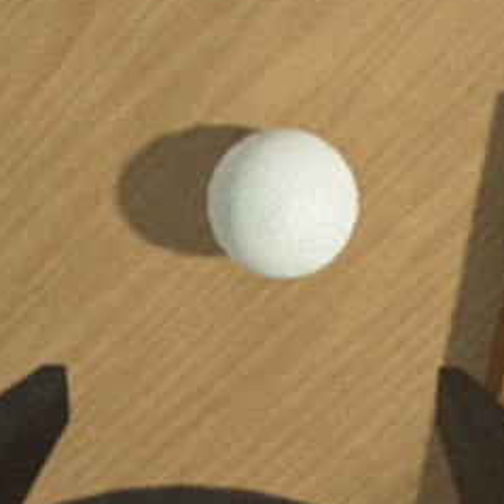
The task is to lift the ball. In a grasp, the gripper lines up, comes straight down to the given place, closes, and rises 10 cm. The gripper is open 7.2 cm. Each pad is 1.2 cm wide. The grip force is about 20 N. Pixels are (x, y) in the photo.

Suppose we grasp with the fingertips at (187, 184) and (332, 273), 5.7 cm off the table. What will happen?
It slips out of the fingers as they lift.
